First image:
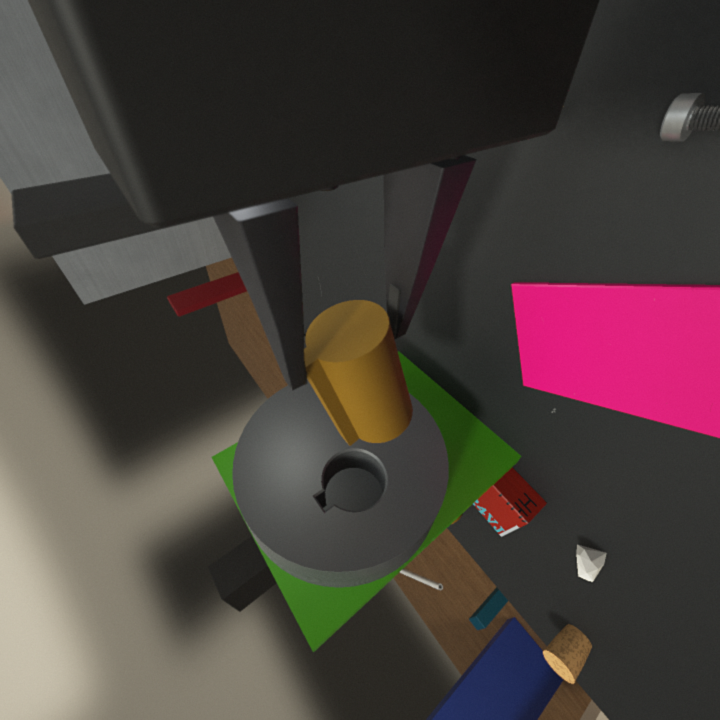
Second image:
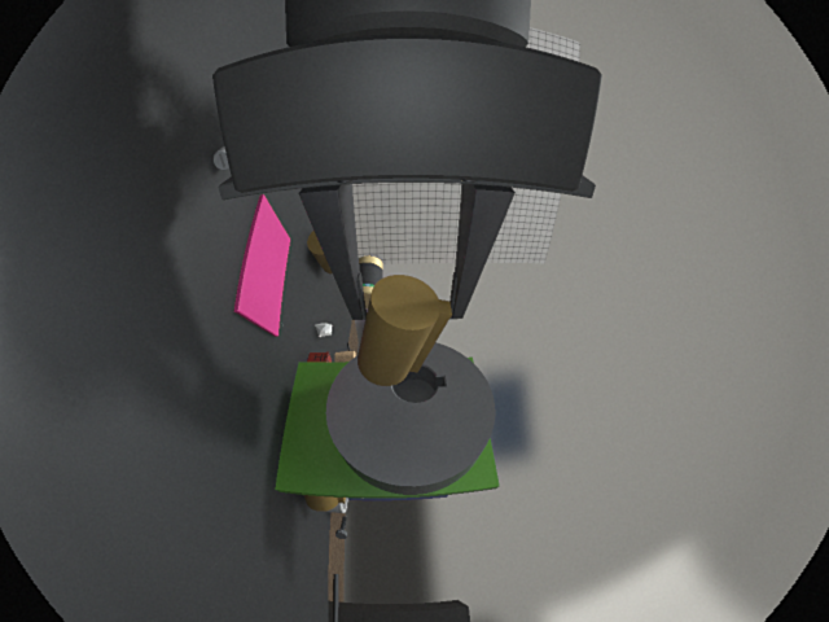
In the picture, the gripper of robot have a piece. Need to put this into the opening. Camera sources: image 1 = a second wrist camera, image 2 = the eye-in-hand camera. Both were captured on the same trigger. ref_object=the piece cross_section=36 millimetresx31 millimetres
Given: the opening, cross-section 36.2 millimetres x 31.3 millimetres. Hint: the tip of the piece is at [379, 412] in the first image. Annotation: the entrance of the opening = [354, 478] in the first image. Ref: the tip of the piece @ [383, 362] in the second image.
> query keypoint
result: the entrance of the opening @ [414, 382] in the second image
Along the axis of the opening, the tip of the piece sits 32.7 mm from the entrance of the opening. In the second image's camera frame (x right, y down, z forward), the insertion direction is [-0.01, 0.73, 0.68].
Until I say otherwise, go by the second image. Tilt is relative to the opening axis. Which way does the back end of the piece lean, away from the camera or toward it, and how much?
Toward the camera, 9 degrees.
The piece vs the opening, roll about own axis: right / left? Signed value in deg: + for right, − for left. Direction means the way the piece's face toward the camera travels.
-2
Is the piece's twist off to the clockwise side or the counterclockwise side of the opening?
clockwise
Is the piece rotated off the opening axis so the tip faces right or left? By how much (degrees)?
left, 14°
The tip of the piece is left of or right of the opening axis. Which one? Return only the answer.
left
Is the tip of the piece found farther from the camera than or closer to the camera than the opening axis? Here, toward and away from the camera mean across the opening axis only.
closer
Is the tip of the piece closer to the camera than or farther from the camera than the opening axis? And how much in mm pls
closer, 6 mm
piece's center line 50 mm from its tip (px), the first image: [350, 340]
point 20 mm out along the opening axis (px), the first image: [355, 458]
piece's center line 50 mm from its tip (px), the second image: [403, 309]
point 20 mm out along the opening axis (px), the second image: [415, 365]
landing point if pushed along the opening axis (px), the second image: [387, 391]
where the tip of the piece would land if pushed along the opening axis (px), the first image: [375, 448]
